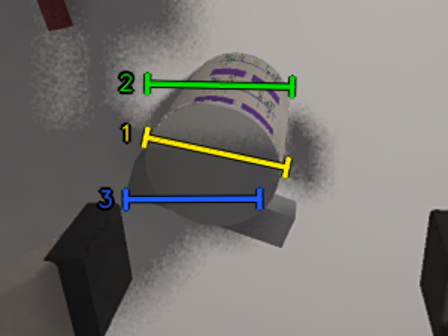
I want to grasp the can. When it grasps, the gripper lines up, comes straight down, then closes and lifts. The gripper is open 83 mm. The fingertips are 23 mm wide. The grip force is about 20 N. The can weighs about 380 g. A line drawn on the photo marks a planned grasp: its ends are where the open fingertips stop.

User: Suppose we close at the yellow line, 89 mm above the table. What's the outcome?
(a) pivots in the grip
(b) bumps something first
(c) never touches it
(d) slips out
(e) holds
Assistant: e
